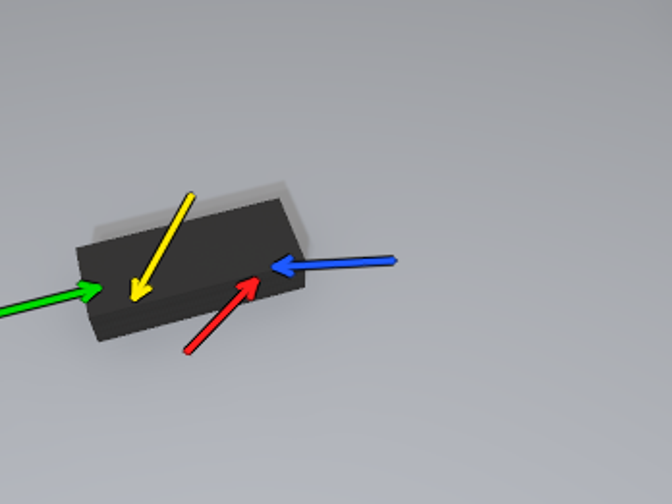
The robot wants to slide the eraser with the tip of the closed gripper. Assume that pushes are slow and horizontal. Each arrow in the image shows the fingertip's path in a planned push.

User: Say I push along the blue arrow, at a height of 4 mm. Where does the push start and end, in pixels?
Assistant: From (392, 260) to (275, 267)

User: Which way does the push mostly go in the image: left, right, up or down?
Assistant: left

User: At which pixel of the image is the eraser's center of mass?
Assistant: (191, 268)

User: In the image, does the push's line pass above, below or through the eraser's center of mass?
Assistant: Through it

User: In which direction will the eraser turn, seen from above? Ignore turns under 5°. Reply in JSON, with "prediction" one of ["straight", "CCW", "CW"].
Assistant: {"prediction": "straight"}
